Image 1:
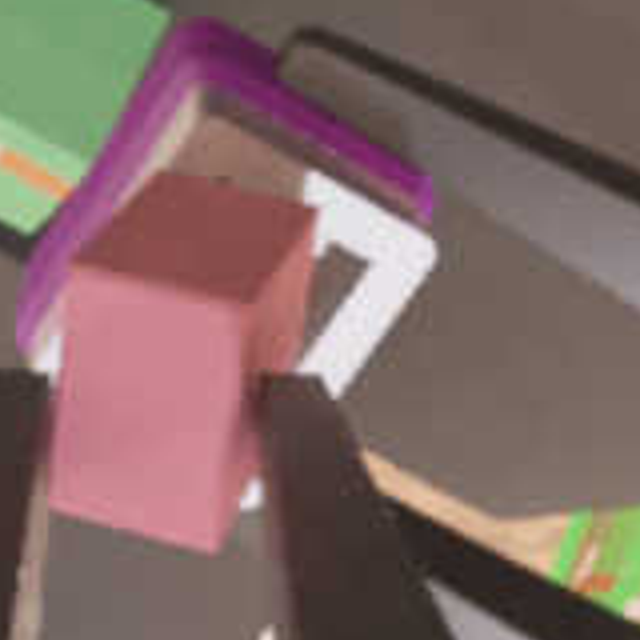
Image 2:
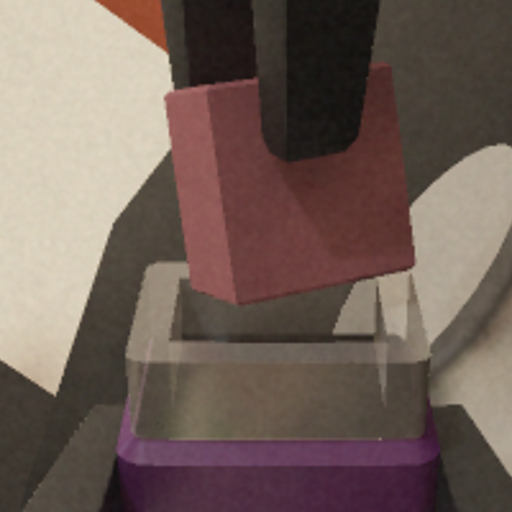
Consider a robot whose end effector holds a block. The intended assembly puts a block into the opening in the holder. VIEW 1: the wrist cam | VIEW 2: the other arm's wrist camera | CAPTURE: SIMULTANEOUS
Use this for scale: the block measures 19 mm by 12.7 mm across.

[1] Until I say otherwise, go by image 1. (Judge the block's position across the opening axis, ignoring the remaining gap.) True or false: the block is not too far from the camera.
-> True

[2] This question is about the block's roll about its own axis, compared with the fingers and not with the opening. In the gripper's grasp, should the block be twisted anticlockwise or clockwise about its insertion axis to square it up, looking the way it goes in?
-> Anticlockwise

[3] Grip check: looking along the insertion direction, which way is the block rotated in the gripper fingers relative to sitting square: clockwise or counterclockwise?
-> Clockwise

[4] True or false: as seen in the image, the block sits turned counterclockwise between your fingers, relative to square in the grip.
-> False

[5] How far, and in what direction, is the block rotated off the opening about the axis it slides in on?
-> 24 degrees counterclockwise

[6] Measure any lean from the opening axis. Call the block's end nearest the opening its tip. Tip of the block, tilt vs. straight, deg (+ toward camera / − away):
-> -3°

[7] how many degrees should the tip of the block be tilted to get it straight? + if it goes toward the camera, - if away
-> +3°

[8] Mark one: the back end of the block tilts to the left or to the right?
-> left
